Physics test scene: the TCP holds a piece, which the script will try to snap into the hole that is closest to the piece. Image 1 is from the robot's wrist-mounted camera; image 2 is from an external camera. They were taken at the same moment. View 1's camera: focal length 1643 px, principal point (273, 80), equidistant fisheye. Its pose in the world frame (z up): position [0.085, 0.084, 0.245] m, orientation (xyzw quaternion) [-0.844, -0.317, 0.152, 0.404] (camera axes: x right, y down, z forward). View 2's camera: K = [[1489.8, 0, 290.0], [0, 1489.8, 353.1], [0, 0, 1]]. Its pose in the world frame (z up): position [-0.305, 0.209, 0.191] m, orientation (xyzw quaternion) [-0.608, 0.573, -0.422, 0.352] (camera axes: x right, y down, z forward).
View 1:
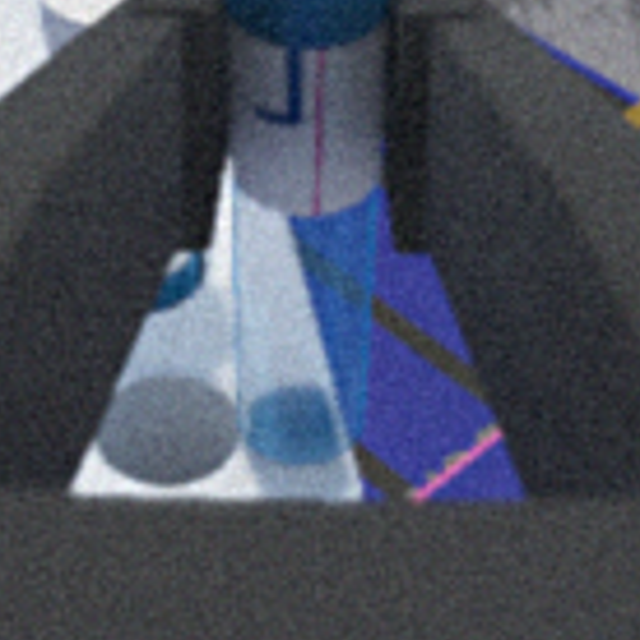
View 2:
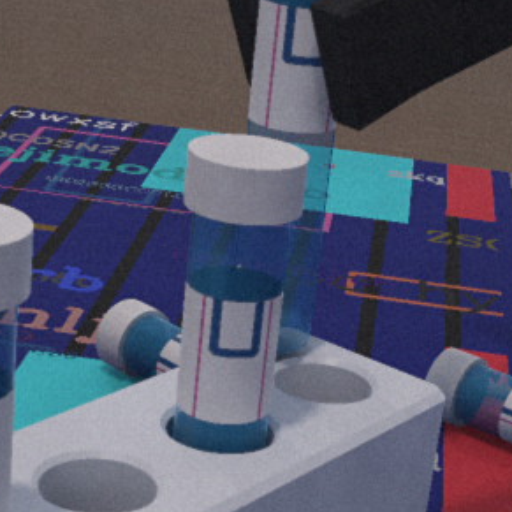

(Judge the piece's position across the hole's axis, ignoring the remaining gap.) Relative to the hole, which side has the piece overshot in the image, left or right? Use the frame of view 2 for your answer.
Left
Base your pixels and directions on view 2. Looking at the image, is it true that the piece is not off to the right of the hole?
Yes
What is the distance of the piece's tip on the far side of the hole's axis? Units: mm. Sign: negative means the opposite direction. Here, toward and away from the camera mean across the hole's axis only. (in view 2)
14
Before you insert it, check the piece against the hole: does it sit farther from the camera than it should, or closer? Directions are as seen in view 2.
Farther
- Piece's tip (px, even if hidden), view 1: (300, 420)
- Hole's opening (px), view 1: (167, 424)
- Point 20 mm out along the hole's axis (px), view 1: (160, 330)
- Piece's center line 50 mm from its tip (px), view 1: (304, 155)
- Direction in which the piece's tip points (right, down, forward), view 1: [0.00, 0.78, 0.63]
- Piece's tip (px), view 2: (267, 338)
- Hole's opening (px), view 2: (323, 379)
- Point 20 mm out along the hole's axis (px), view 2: (334, 290)
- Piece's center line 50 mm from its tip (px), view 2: (293, 113)
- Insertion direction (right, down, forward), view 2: [-0.11, 0.91, 0.40]
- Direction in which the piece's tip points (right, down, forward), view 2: [-0.11, 0.91, 0.40]
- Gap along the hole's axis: 2 mm
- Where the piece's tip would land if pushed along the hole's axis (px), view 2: (266, 346)
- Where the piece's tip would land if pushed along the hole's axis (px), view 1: (300, 428)
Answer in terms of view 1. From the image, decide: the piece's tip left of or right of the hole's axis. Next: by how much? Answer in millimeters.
Right, 19 mm
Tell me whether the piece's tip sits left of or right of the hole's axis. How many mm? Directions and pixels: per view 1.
Right, 19 mm
